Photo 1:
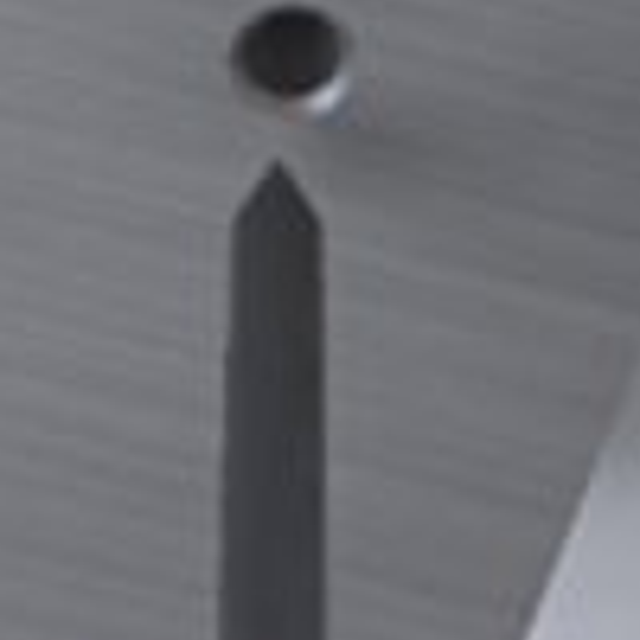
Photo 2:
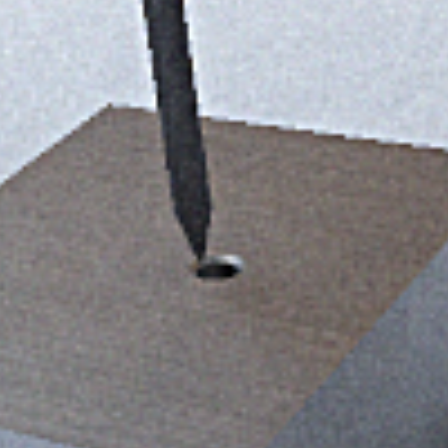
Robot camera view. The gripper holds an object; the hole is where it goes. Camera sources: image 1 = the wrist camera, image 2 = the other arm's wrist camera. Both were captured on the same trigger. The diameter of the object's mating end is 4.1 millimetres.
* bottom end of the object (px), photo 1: [277, 166]
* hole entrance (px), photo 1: [292, 60]
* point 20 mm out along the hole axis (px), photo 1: [311, 290]
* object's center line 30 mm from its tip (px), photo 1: [273, 541]
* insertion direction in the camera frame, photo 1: [0.02, -0.36, 0.93]
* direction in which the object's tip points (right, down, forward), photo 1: [0.06, -0.35, 0.94]
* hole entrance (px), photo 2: [217, 267]
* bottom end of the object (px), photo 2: [200, 261]
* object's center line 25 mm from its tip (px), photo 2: [168, 38]
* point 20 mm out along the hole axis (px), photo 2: [199, 95]
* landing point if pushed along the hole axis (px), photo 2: [203, 284]
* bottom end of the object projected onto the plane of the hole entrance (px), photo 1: [275, 137]
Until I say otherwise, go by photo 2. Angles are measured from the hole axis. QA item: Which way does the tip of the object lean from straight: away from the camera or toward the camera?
The tip leans 2° toward the camera.
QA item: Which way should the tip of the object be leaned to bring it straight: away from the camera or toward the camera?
The tip should be leaned 2° away from the camera.
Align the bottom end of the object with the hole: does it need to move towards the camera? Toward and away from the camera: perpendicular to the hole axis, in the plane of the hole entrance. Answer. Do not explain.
no
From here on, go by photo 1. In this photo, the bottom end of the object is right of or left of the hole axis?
left
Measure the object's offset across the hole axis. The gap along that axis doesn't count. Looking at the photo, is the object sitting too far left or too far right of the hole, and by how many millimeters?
Too far left, 1 mm
